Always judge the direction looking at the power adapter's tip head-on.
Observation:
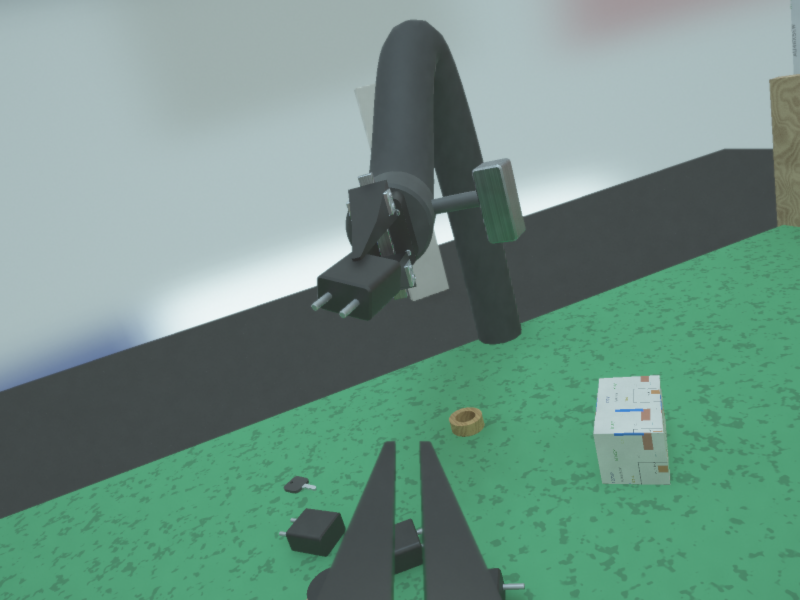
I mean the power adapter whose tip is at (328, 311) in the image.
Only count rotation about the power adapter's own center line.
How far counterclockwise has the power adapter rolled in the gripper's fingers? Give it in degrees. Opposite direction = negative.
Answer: -18.7
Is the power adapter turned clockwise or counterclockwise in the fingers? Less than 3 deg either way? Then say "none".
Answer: clockwise
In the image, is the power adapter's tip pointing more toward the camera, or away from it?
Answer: toward
